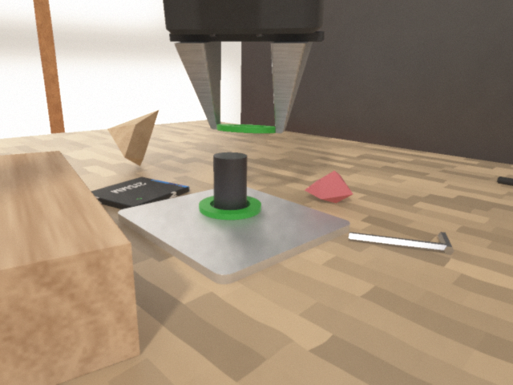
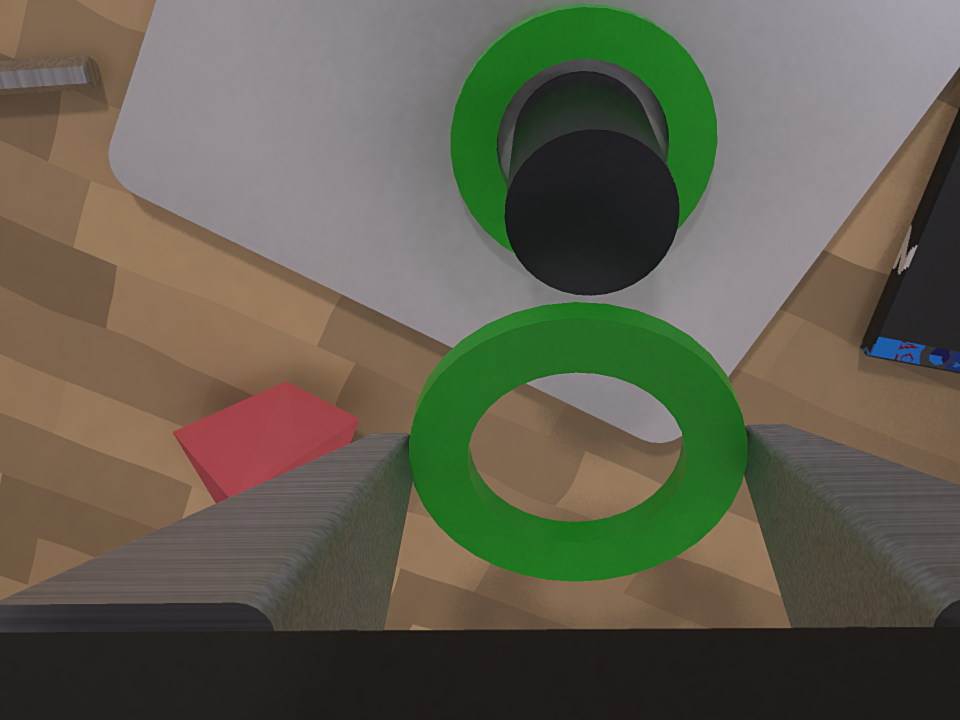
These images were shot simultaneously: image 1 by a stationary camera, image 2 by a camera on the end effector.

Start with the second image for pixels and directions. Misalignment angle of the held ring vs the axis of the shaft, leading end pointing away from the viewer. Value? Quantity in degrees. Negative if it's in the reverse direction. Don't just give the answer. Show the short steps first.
If it were straight, the held ring would be seen about 33° from end-on
It's seen about 38° from end-on
Its back end leans 38 - 33 = 5° away from the viewer, so its leading end points toward the viewer
So: -5

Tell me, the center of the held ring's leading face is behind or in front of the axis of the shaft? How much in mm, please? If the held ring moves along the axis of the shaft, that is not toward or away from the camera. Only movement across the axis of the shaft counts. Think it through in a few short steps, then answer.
The second image: leading end at x=574, y=443, shaft at x=591, y=216
The first image: leading end at x=247, y=131, shaft at x=230, y=155
Let g be the gap along the axis, d the offset away from the second image's camera, and s the offset to the right in the second image
s ≈ -5.1 mm
In the second image it looks 32.4 mm out along the axis: 0.33 g + 0.94 d + 0.05 s = 32.4
In the first image it looks 19.3 mm out along the axis: 0.98 g + 0.2 d + 0.06 s = 19.3
Solving: g = 13.9 mm, d = 29.9 mm
So: 29.9 mm behind

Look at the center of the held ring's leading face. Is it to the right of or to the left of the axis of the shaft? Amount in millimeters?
5.1 mm left

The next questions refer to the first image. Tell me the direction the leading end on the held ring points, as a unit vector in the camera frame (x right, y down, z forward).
[-0.05, 0.98, 0.20]

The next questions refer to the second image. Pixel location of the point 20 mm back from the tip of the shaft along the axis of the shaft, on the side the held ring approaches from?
x=598, y=268

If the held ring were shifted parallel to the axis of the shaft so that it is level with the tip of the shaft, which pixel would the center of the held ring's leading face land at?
x=572, y=395

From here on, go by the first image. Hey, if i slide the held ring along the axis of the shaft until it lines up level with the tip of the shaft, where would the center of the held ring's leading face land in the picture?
x=246, y=148

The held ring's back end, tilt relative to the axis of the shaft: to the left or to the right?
right
